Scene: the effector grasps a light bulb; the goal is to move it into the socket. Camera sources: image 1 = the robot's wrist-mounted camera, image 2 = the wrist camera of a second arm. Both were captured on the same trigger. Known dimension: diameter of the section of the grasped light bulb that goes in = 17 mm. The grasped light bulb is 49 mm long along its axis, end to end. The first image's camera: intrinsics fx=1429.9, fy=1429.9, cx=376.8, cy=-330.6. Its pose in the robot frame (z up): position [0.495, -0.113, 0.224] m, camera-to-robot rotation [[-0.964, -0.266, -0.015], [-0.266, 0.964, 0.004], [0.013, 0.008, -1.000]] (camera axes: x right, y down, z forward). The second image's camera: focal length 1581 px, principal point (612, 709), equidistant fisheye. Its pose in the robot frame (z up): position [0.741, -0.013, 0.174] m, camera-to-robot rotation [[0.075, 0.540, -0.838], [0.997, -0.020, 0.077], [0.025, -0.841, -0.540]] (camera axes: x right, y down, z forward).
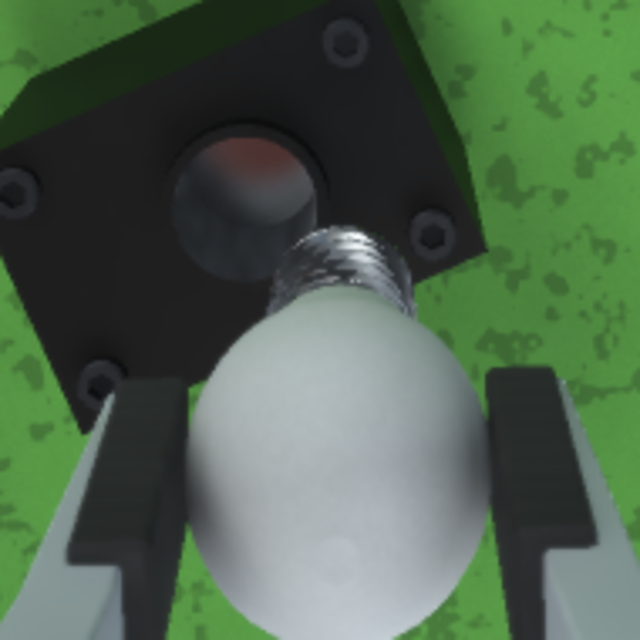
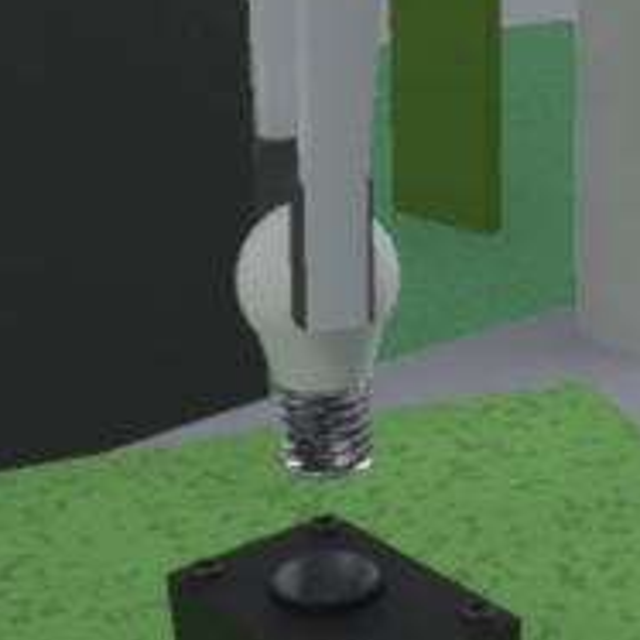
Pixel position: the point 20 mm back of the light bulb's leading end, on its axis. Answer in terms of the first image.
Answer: (340, 381)
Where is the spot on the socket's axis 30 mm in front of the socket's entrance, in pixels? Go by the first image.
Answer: (222, 318)
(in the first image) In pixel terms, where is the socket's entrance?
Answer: (244, 209)
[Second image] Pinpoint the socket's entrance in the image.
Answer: (326, 575)
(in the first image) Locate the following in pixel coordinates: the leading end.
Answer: (342, 293)
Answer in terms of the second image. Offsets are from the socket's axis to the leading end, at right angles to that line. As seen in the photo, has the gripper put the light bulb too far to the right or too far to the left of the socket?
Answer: It has put it too far to the right.
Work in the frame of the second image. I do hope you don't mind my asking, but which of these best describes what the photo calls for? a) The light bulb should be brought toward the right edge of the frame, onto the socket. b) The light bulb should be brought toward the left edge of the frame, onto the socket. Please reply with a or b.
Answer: b
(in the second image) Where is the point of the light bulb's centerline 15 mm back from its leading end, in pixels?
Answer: (323, 385)
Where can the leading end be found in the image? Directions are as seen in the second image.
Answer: (328, 462)
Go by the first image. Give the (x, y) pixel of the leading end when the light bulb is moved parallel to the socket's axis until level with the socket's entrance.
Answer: (344, 237)
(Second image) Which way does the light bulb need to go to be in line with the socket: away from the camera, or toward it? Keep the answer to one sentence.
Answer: It needs to go toward the camera.
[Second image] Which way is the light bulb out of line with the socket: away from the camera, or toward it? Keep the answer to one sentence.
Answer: It is out of line away from the camera.
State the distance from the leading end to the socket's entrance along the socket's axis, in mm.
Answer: 16.3 mm
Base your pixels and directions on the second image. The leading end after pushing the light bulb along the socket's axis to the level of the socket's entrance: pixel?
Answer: (333, 542)
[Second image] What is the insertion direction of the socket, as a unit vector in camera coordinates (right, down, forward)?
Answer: [-0.02, 0.84, 0.54]
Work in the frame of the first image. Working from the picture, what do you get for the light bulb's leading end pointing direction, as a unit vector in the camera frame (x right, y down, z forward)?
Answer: [-0.01, -0.01, 1.00]
